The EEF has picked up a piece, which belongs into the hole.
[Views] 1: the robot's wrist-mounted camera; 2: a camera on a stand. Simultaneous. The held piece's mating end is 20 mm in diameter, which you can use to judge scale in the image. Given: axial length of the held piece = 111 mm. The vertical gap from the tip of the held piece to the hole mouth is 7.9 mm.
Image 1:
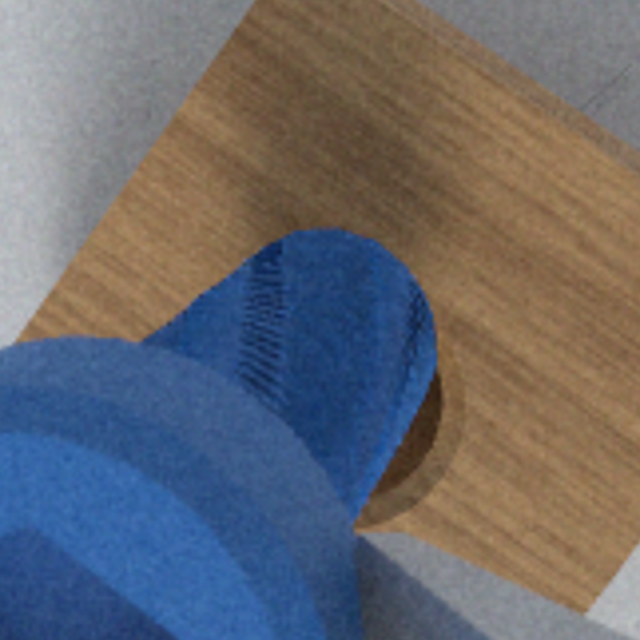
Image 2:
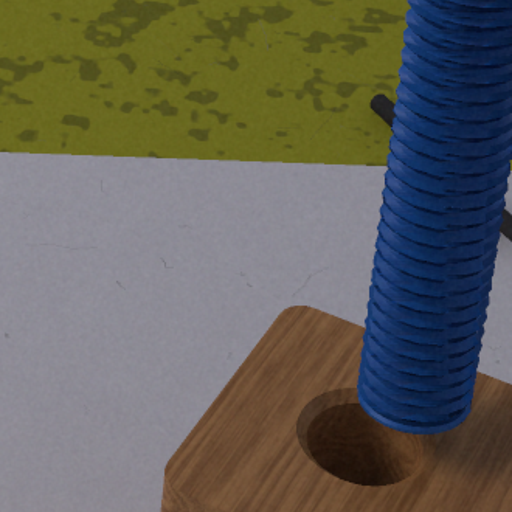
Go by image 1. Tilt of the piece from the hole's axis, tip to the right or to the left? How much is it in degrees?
right, 6°

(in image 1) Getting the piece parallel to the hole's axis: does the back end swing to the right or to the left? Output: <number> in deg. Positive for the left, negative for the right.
-6

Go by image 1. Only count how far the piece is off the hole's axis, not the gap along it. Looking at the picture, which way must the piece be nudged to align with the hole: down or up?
Down
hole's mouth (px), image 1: [329, 399]
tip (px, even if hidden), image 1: [327, 336]
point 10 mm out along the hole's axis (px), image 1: [326, 420]
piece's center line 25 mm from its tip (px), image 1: [284, 387]
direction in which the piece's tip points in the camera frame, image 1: [0.32, -0.03, 0.95]
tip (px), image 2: [412, 401]
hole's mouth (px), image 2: [366, 435]
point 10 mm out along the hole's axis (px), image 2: [373, 394]
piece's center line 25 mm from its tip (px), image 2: [430, 282]
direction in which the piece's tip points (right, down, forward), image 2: [-0.01, 0.87, 0.50]
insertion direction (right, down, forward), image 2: [-0.03, 0.81, 0.59]
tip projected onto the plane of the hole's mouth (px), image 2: [406, 434]
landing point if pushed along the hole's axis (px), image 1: [330, 322]

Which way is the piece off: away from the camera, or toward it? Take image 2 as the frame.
away
